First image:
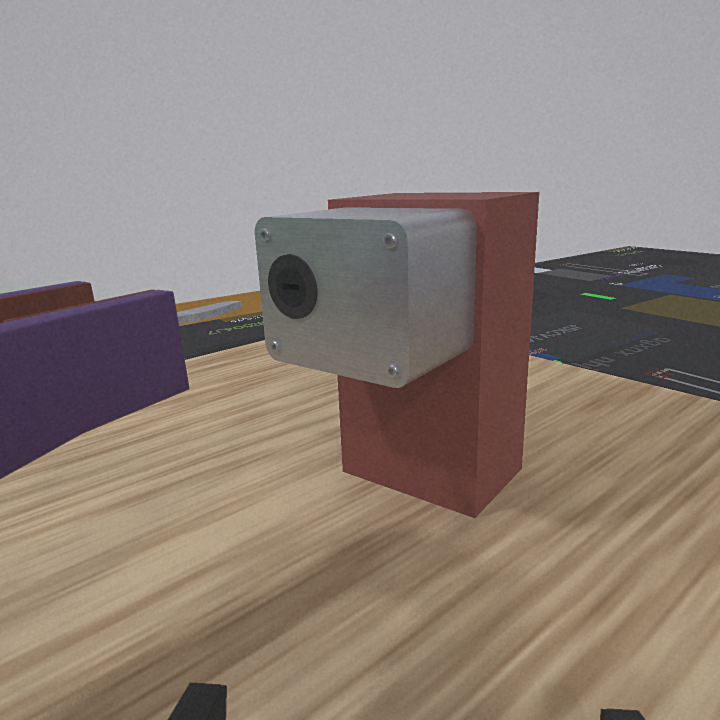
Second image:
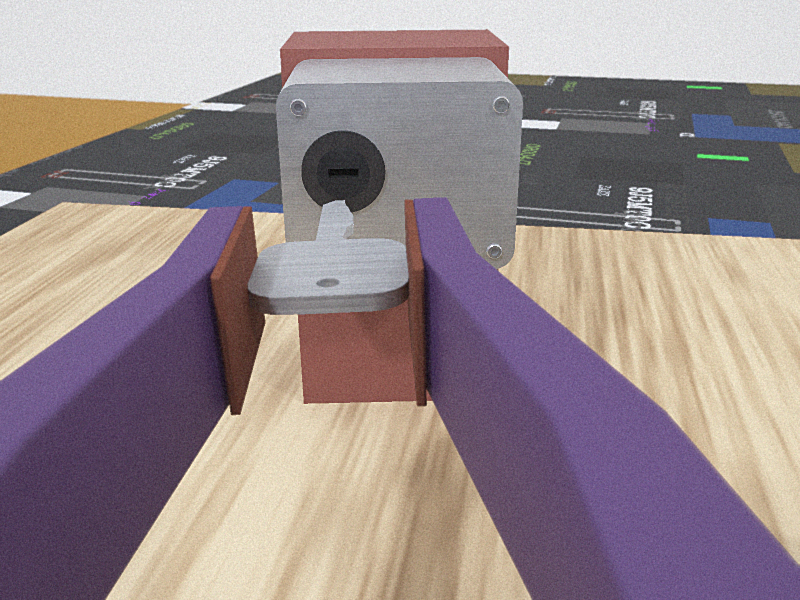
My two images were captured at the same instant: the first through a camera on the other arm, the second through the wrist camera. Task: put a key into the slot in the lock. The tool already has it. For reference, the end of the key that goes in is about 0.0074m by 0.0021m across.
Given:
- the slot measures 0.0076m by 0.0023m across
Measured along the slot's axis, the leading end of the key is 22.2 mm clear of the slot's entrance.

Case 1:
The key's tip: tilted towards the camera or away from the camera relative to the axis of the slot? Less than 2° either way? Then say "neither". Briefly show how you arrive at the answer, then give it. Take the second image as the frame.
Tip at (340, 204)
50 mm back along its center line: (328, 291)
If it were straight, that would be at (330, 296)
The difference has a component of 5.0 px towards the camera
At about 5.4 px/mm, that's 5.0 / 5.4 = 0.9 mm
Its rear end leans asin(0.9 / 50) = 1° that way, so its tip points away from the camera
Answer: neither

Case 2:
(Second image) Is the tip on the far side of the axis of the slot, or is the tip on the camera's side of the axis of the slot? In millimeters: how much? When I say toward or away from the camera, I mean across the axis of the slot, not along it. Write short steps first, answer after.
The second image: tip at (340, 204), slot at (343, 173)
The first image: tip at (239, 304), slot at (290, 287)
Let g be the gap along the axis, d the offset away from the second image's camera, and s the offset to the right in the second image
s ≈ 0.2 mm
In the second image it looks 7.1 mm out along the axis: 0.27 g + 0.96 d = 7.1
In the first image it looks 16.1 mm out along the axis: 0.71 g + 0.28 d - 0.64 s = 16.1
Solving: g = 22.4 mm, d = 1.1 mm
Answer: far side, 1.1 mm
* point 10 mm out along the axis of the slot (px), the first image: (268, 293)
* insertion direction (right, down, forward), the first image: [0.60, -0.29, 0.75]
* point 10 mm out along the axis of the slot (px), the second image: (342, 184)
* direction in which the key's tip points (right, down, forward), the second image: [-0.03, -0.40, 0.92]
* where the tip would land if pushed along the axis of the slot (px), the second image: (343, 177)
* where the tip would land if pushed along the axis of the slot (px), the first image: (291, 290)

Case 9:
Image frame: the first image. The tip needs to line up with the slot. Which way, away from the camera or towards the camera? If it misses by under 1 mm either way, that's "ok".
ok
